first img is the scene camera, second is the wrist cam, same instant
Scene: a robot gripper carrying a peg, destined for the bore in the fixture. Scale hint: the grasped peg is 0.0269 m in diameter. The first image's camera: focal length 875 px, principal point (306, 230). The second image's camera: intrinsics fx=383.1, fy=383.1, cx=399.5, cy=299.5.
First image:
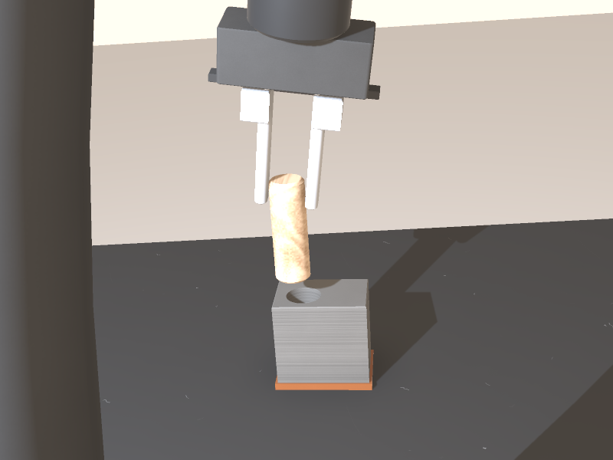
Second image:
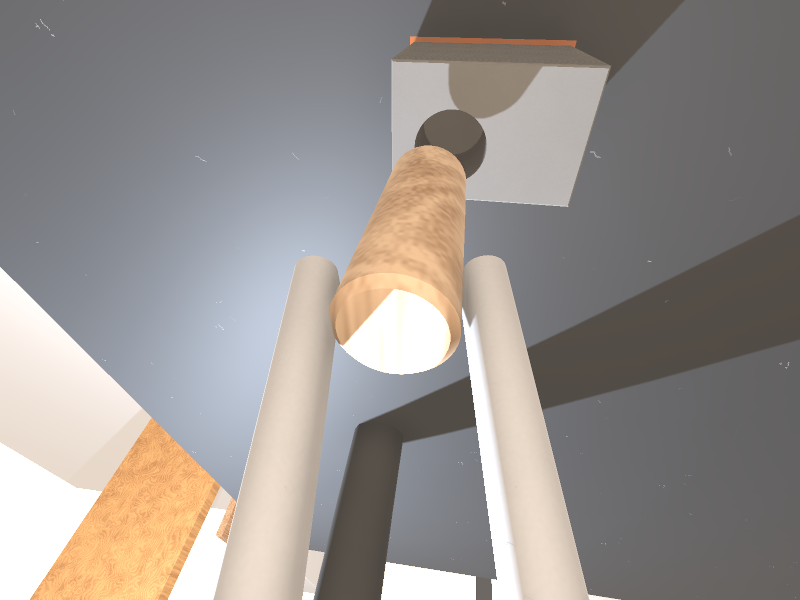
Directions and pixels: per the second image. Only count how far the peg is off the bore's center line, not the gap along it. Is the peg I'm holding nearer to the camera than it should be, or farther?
It's farther than it should be.

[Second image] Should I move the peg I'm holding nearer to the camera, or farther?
I should move it nearer.
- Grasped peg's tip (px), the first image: (293, 277)
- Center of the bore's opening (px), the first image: (303, 295)
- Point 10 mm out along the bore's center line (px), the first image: (302, 283)
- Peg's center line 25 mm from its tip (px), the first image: (291, 247)
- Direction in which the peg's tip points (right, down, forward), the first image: [0.06, 0.92, 0.38]
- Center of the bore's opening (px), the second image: (450, 148)
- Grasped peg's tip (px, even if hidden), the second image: (428, 182)
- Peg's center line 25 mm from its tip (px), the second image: (421, 212)
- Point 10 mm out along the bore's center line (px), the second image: (448, 156)
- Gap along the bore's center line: 19.0 mm
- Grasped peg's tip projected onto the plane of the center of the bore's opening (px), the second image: (432, 164)
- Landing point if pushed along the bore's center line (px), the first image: (294, 299)

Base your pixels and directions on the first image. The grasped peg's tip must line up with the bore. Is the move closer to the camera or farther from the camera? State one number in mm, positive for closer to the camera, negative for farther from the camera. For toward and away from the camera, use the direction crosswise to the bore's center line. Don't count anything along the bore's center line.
-5.7

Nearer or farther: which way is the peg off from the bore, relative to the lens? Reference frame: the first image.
Nearer
